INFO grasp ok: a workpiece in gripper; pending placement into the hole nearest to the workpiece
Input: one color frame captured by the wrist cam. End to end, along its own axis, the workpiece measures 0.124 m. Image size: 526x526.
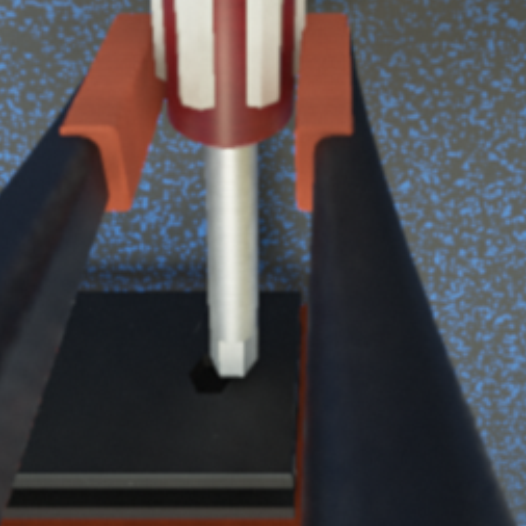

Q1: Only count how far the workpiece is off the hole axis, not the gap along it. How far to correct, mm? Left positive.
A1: 5 mm

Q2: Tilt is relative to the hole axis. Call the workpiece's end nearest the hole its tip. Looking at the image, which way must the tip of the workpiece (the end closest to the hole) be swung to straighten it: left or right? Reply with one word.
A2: right

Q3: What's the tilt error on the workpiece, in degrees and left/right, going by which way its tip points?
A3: 4° left

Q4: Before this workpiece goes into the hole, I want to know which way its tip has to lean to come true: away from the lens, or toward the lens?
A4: Away from the lens

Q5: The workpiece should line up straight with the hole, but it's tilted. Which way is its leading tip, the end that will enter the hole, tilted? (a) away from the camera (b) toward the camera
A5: b

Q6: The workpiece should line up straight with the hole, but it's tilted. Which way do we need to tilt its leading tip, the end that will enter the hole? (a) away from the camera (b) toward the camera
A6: a
